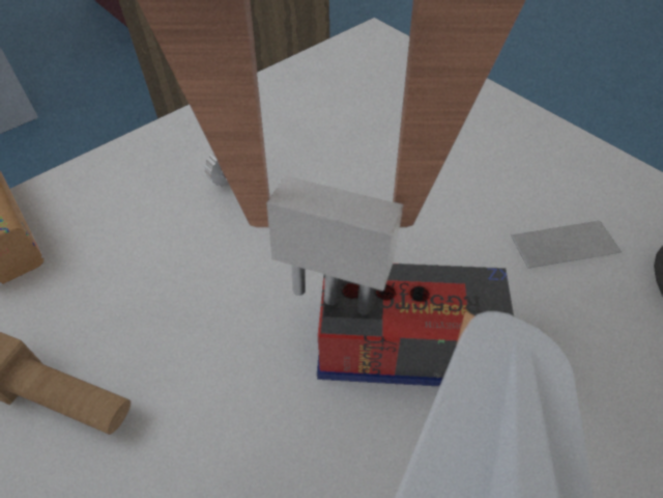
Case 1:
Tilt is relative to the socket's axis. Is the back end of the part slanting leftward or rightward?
It slants rightward.
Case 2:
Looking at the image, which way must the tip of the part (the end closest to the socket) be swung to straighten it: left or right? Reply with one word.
right
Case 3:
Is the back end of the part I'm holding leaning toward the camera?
No.
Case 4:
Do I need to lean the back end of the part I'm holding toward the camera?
Yes.
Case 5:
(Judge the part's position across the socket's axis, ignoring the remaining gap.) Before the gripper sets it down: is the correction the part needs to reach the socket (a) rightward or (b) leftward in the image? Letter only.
a
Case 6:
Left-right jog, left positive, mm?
-19.3 mm
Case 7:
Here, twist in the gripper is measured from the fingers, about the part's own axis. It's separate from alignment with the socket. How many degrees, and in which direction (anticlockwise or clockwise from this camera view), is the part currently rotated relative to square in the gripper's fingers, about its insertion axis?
19°, clockwise
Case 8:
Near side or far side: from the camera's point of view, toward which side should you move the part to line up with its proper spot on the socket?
Far side
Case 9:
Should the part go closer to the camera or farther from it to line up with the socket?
Farther
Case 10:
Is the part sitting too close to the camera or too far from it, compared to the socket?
Too close
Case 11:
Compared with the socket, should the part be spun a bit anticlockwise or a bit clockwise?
anticlockwise
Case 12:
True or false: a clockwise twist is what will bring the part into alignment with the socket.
False
